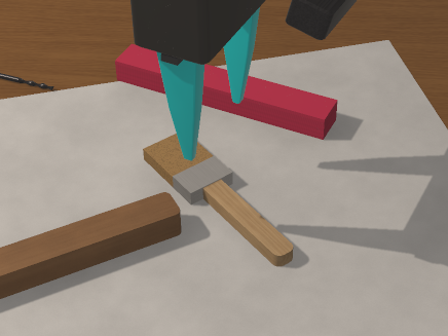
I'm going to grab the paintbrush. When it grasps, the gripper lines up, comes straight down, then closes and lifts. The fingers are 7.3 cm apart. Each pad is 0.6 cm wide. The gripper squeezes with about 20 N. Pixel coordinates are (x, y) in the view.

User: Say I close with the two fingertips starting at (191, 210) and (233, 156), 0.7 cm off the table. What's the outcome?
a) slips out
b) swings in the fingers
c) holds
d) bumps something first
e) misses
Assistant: c
